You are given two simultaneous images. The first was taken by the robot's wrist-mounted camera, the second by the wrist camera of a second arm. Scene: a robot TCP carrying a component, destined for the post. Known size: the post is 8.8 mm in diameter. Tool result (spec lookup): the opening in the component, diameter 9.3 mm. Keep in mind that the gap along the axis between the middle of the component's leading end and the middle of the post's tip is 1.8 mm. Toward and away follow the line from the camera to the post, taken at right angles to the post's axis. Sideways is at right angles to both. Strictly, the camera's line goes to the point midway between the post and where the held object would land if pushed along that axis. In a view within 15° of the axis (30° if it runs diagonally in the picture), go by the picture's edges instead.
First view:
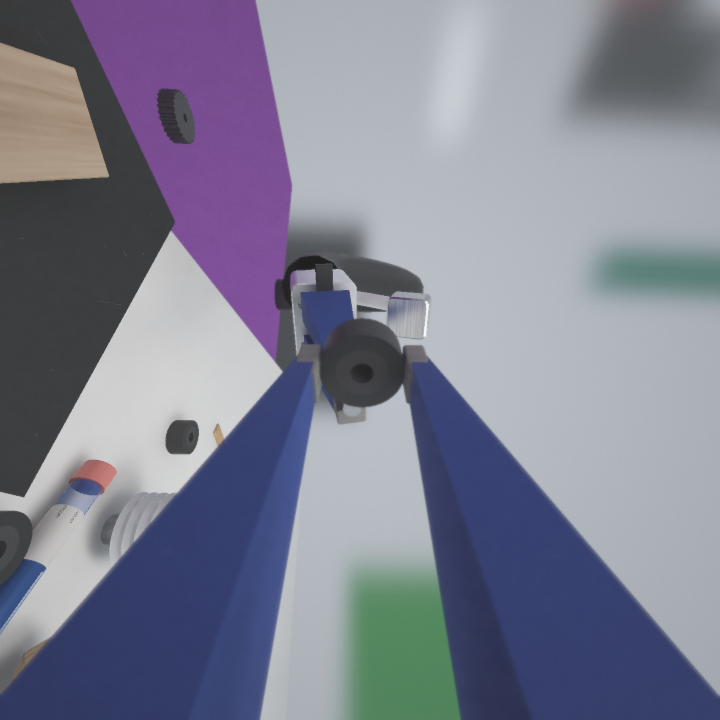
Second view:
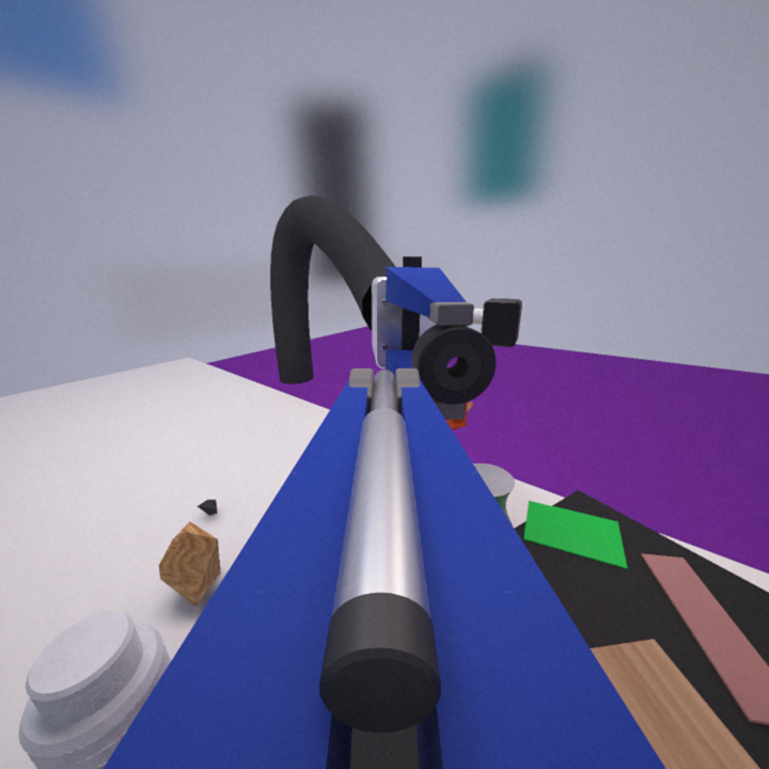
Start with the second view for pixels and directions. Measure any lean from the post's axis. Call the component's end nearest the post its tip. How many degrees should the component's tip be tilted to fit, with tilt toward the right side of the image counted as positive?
-5°

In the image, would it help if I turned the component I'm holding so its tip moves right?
No
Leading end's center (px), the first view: [362, 353]
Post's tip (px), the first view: [352, 409]
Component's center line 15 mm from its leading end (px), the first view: [362, 371]
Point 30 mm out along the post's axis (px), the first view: [350, 451]
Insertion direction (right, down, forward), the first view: [0.00, -0.43, 0.90]
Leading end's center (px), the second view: [457, 367]
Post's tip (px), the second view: [384, 379]
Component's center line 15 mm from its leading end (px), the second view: [448, 359]
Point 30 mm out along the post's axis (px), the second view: [384, 361]
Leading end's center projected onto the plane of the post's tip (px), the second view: [458, 368]
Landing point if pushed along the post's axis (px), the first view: [362, 351]

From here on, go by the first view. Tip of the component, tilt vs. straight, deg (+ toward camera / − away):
5°

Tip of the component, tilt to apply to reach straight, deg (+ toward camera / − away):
-5°
